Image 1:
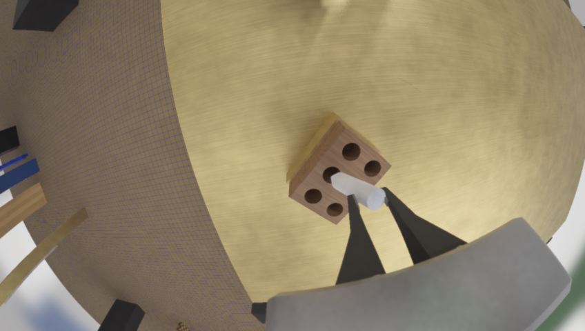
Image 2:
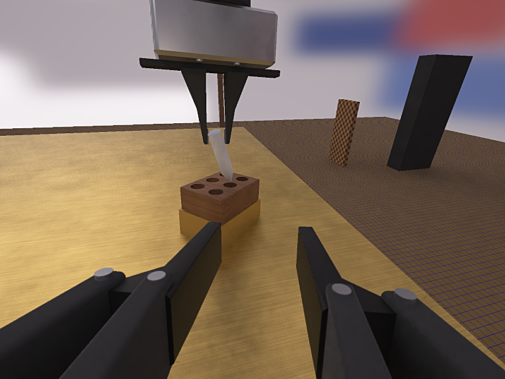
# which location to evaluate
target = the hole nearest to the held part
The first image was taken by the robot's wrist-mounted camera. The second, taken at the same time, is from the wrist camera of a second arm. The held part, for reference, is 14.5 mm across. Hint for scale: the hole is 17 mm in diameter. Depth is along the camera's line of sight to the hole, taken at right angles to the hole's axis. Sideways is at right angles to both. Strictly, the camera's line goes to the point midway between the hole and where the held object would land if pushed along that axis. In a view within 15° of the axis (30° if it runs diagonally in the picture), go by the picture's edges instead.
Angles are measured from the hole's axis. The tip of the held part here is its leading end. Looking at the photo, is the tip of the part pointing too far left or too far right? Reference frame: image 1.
It's pointing too far left.
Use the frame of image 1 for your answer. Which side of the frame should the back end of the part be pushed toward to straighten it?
Left
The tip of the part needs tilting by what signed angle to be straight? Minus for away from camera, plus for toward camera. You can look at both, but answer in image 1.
+6.4°
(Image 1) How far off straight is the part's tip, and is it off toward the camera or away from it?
6.4°, away from the camera
